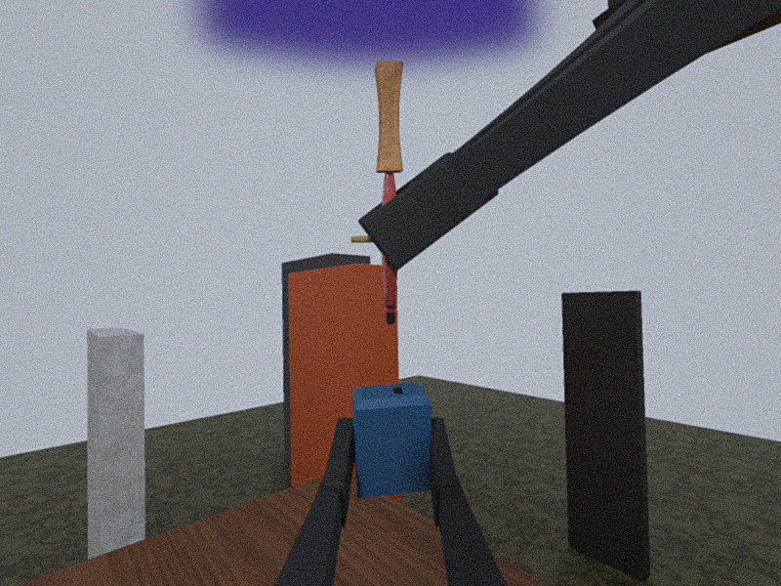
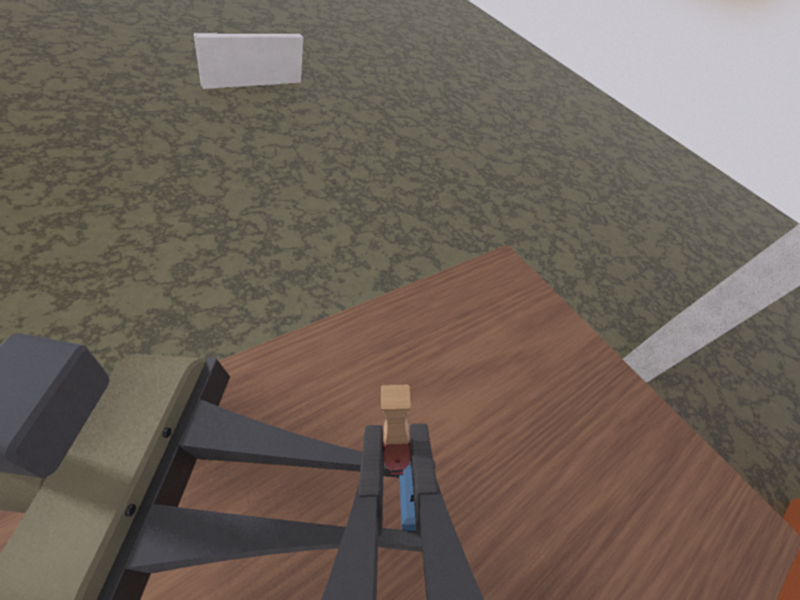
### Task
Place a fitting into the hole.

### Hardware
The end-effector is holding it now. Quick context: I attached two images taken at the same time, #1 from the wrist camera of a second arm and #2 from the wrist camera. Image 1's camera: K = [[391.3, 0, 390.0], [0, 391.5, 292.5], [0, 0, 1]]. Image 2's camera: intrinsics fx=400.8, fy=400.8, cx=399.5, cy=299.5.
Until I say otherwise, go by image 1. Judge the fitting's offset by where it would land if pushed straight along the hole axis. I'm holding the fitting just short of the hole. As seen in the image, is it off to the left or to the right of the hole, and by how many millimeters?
To the left, 2.2 mm
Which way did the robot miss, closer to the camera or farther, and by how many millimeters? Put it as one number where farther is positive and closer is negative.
-7.6 mm
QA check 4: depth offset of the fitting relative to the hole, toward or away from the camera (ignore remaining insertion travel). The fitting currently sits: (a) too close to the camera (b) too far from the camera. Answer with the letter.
a
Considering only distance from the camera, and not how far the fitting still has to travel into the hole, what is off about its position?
It is too close to the camera
